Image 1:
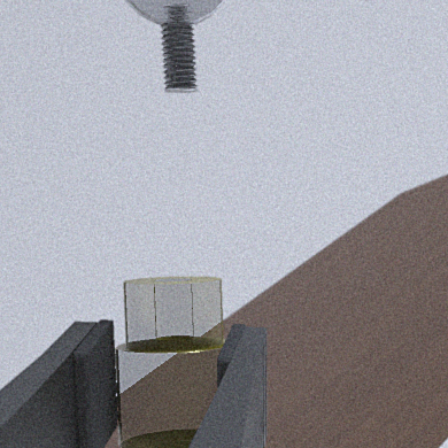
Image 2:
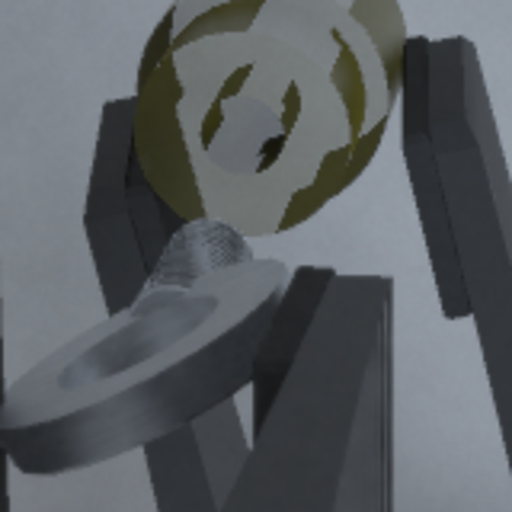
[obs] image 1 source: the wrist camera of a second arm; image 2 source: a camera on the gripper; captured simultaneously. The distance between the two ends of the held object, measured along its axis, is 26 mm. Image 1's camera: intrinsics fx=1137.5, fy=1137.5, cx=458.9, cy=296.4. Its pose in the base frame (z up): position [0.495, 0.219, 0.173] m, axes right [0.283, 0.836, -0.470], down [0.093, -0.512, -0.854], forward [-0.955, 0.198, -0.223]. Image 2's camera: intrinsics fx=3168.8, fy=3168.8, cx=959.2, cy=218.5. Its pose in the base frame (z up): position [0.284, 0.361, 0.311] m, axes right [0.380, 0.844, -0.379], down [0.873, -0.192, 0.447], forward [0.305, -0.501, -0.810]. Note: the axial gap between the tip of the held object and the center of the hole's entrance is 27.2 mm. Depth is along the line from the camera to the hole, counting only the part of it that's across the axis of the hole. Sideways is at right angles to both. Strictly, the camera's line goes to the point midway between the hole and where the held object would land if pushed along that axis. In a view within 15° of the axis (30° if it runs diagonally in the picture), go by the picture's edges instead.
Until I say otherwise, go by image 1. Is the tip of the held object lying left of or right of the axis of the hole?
right
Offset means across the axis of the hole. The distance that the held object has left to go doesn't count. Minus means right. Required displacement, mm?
2.2 mm
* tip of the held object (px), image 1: (181, 91)
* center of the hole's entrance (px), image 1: (172, 280)
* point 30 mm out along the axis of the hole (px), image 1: (164, 72)
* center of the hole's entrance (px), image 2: (242, 135)
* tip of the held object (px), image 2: (211, 257)
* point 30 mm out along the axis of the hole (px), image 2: (165, 282)
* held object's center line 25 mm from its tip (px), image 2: (123, 416)
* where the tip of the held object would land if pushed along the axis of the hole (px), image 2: (275, 127)
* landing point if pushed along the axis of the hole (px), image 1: (188, 279)
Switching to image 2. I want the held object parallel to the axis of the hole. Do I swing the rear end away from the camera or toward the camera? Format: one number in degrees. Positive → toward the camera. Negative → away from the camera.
1
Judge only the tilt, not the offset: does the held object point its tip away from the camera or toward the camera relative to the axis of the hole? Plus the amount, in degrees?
toward, 1°
